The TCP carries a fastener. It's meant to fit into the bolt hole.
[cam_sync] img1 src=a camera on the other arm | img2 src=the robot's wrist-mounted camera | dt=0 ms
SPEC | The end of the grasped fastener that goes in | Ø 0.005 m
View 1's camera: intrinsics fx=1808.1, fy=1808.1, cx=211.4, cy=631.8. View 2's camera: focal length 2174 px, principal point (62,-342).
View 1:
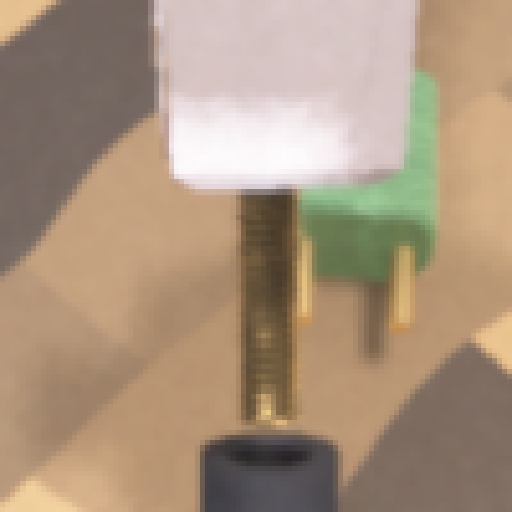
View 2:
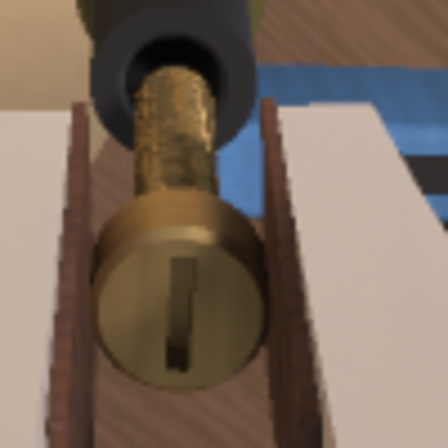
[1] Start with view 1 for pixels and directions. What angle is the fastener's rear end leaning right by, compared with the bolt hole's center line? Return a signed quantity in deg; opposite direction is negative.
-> 0.0
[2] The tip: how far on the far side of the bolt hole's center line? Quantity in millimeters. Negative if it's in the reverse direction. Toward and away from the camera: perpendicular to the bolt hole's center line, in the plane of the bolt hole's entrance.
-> 0.0
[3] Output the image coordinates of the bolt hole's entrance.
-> (269,452)
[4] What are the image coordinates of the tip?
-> (269,418)
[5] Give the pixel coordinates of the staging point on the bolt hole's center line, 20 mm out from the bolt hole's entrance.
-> (268,193)
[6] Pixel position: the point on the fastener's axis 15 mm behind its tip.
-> (268,224)
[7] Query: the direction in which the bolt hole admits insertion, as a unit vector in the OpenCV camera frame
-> [0.02, 0.92, 0.40]
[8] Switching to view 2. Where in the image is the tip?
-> (173,101)
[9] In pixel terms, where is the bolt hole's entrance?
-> (173,84)
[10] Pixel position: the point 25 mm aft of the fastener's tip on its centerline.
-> (179,288)
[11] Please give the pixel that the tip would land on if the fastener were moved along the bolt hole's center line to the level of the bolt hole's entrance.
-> (173,84)
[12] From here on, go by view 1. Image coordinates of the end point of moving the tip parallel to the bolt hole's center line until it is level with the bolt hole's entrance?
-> (269,452)
